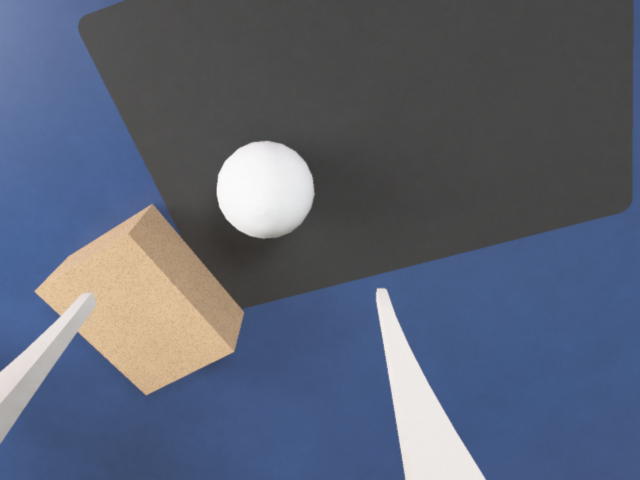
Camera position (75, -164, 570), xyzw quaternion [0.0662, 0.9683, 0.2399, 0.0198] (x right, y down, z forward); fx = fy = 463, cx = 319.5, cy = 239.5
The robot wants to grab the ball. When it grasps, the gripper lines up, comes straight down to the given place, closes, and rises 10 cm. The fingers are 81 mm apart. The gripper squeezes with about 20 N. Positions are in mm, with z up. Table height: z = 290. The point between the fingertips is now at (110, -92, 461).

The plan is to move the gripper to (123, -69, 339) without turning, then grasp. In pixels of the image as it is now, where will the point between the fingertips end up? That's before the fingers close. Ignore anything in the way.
(259, 202)

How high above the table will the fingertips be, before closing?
49 mm

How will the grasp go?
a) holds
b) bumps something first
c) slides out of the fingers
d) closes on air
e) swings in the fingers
c
